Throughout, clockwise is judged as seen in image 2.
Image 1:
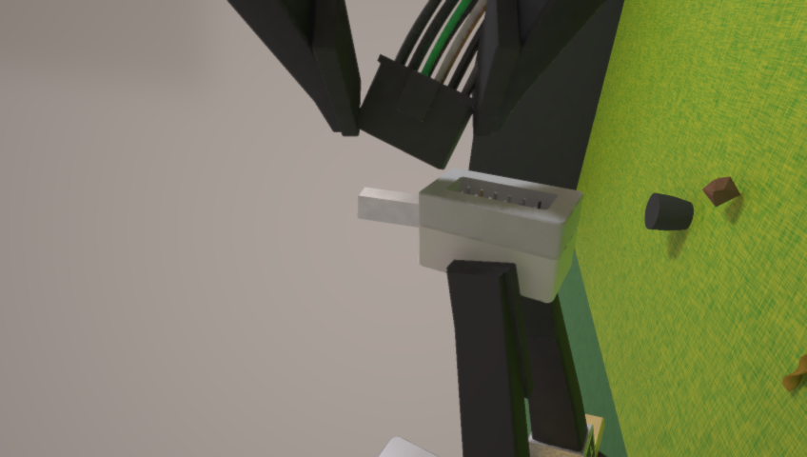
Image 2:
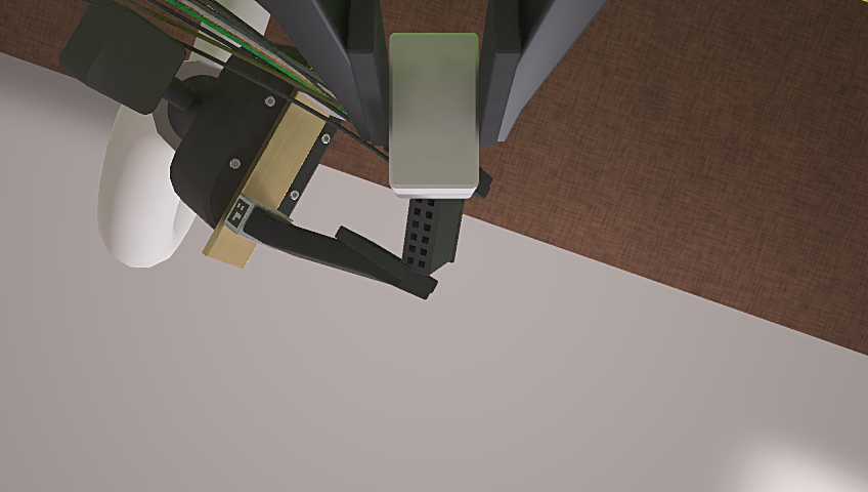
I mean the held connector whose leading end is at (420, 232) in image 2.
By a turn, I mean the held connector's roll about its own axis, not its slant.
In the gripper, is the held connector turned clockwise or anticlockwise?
anticlockwise
